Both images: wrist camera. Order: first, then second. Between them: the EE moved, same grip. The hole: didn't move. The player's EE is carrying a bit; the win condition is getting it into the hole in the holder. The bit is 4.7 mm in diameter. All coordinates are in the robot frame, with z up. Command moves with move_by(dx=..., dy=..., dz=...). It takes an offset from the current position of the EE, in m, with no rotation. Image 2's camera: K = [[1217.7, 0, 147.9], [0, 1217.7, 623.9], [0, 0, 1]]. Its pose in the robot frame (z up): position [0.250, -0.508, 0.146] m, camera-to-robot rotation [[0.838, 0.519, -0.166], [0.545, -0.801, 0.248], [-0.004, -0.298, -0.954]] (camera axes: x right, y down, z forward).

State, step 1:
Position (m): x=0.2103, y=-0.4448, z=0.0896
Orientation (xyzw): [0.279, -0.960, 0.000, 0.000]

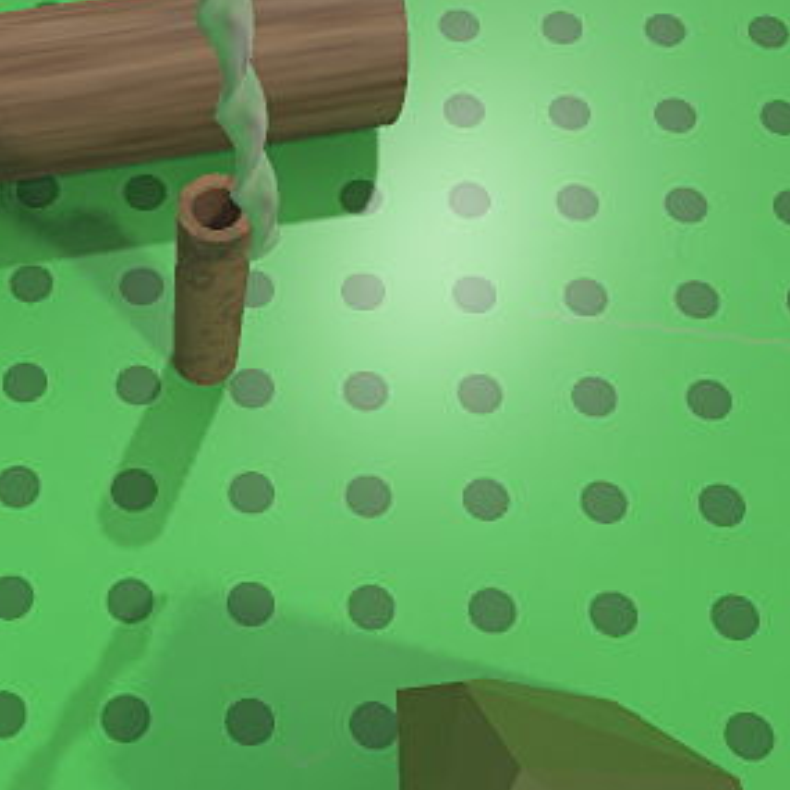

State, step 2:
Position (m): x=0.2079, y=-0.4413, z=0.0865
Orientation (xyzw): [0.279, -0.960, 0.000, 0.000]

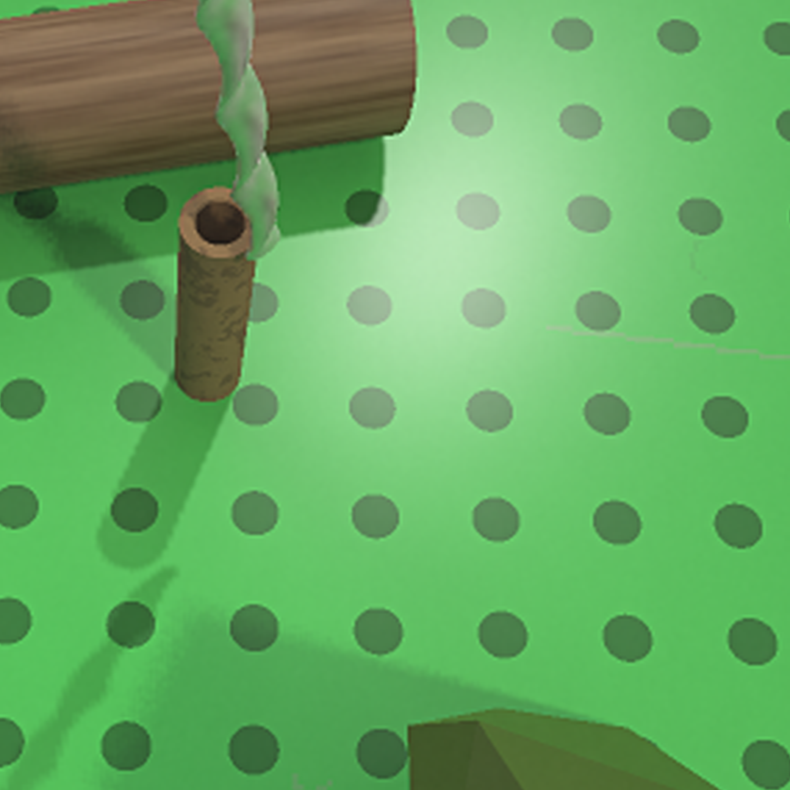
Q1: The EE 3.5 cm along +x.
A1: move_by(dx=0.0350, dy=0.0000, dz=0.0000)
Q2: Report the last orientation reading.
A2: [0.279, -0.960, 0.000, 0.000]
